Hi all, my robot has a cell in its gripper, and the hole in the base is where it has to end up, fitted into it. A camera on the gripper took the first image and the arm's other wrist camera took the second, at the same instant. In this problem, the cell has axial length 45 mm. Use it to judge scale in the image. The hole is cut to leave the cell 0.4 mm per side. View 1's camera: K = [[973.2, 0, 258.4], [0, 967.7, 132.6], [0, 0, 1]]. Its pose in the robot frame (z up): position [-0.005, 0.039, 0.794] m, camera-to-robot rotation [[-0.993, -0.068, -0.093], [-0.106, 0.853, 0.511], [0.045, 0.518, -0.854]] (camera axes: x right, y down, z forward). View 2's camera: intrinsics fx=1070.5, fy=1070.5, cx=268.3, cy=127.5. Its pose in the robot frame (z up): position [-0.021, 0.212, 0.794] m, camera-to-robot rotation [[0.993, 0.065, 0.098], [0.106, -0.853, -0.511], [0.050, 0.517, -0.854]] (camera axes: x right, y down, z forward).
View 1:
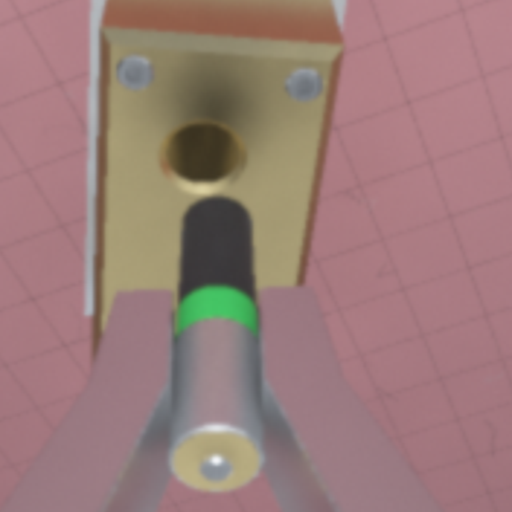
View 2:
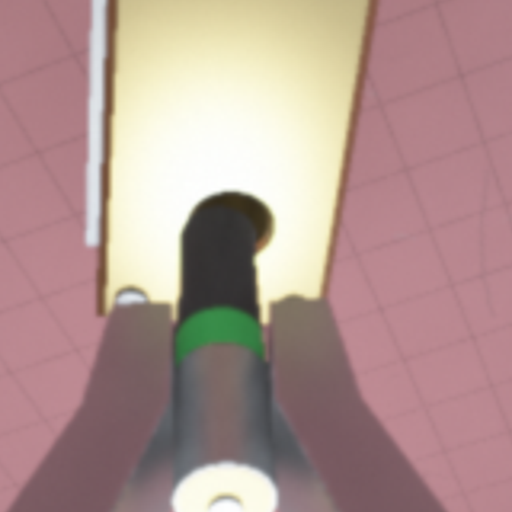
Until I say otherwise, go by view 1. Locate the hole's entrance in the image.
[202, 157]
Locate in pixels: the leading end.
[217, 222]
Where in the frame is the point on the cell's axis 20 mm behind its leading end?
[216, 314]
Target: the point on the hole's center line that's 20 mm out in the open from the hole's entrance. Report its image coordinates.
[202, 237]
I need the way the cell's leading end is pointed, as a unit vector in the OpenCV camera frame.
[-0.03, -0.52, 0.85]
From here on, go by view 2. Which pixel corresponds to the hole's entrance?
[230, 227]
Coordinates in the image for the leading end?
[216, 236]
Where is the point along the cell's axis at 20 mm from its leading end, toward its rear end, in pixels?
[220, 338]
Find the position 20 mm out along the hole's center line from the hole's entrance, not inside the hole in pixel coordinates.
[233, 319]
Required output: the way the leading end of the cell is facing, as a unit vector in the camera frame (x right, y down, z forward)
[-0.06, -0.52, 0.85]
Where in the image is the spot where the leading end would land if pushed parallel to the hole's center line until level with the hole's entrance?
[216, 196]
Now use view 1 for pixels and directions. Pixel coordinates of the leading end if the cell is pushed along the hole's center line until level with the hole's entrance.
[216, 186]
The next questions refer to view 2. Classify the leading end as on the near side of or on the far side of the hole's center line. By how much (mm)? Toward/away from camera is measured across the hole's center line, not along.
5.5 mm to the near side
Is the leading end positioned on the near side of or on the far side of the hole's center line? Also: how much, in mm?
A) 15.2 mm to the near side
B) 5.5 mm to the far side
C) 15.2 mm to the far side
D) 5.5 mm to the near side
D
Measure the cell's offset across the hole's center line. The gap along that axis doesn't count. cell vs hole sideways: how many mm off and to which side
2.0 mm, left
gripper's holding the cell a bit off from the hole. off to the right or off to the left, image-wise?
to the left
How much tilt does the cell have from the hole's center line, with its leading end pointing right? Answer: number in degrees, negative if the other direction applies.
-1
